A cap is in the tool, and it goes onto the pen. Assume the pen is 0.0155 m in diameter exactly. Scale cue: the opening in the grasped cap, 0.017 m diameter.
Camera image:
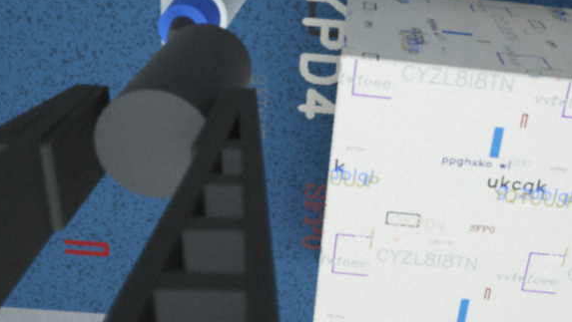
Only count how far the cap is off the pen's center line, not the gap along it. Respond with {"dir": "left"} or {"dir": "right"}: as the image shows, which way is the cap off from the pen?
{"dir": "right"}
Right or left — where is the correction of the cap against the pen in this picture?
Left
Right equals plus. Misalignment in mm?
14.1 mm
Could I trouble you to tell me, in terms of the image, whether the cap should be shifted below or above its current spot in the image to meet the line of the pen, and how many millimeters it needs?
Below, 1.3 mm
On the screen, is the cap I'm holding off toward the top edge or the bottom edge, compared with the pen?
top
